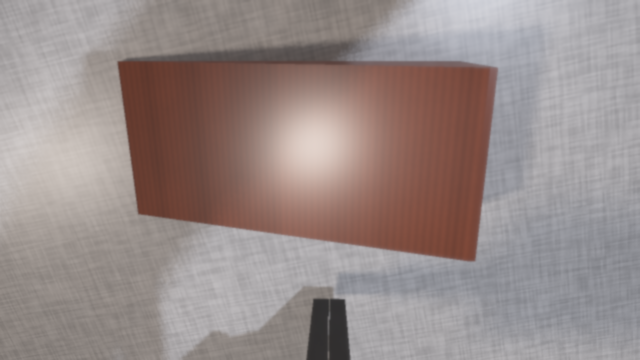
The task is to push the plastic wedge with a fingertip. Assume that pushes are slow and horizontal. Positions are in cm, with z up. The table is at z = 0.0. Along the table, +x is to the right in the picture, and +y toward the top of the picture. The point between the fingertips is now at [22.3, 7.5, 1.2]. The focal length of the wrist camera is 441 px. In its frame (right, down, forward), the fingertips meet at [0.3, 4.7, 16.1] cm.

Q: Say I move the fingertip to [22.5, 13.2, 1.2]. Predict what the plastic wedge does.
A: It slides along with almost no turn.

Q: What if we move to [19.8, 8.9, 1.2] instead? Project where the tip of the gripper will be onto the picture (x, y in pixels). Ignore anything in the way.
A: [259, 273]
